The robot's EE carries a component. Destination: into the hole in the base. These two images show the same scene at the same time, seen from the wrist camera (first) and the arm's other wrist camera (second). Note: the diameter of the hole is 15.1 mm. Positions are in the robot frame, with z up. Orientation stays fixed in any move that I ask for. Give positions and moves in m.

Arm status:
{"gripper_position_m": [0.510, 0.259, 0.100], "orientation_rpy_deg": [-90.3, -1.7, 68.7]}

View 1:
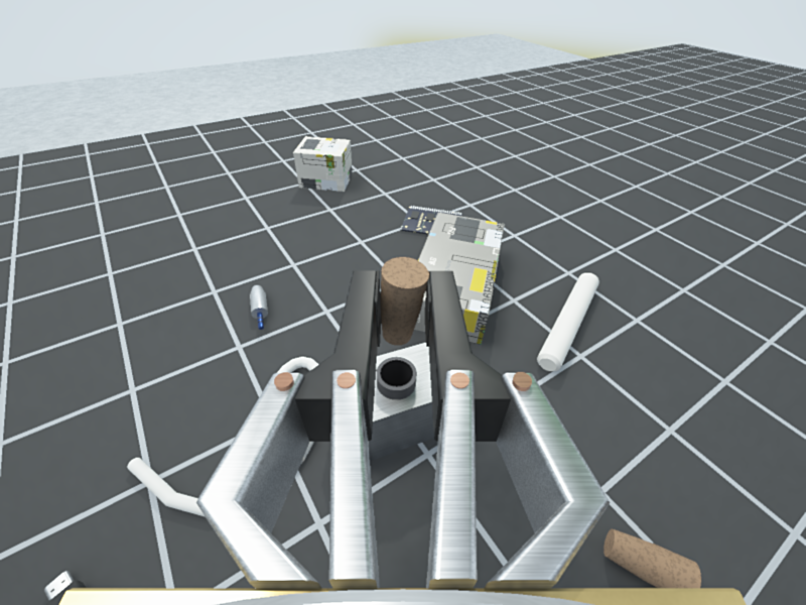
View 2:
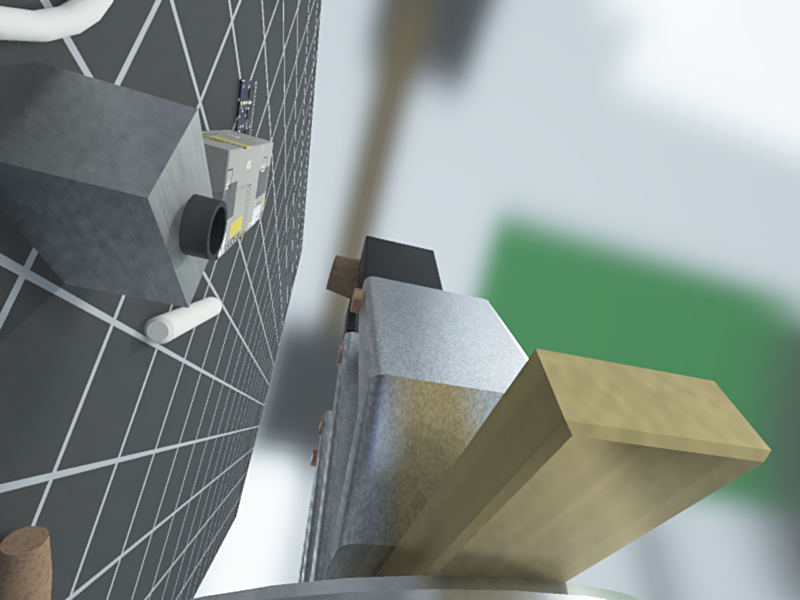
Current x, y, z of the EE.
[0.510, 0.259, 0.100]
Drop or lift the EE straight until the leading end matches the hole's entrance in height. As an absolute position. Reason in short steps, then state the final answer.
Now at [0.510, 0.259, 0.100]
Move by [0.000, 0.000, -0.036]
x: 0.510 + 0.000 = 0.510
y: 0.259 + 0.000 = 0.259
z: 0.100 - 0.036 = 0.064
So: [0.510, 0.259, 0.064]
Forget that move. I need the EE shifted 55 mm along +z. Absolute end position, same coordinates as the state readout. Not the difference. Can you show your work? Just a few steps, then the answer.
Now at [0.510, 0.259, 0.100]
Move by [0.000, 0.000, 0.055]
x: 0.510 + 0.000 = 0.510
y: 0.259 + 0.000 = 0.259
z: 0.100 + 0.055 = 0.155
So: [0.510, 0.259, 0.155]
